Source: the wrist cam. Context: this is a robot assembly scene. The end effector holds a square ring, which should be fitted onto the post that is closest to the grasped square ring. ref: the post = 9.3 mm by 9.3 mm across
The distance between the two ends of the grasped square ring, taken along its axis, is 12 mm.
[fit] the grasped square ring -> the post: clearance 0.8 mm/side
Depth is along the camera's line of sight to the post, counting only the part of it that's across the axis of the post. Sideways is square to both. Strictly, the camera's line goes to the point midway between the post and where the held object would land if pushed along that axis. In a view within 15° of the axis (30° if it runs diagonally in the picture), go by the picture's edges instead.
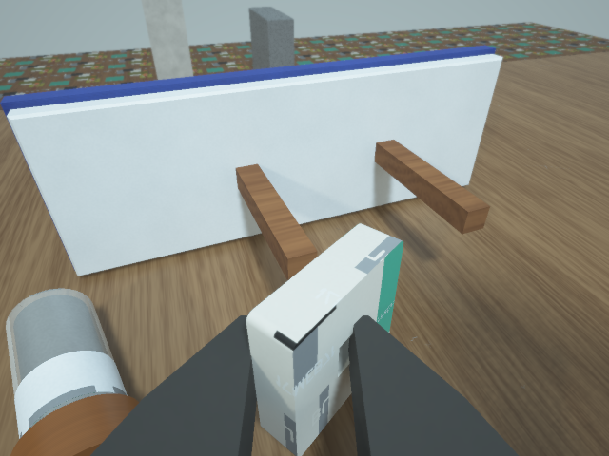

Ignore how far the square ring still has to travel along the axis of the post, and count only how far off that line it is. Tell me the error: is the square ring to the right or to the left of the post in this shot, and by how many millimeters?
To the left, 5.6 millimeters
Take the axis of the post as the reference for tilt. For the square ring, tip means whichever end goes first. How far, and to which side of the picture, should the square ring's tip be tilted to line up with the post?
27° to the right
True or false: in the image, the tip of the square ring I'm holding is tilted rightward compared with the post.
False
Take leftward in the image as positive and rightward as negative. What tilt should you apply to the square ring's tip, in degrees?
-27°
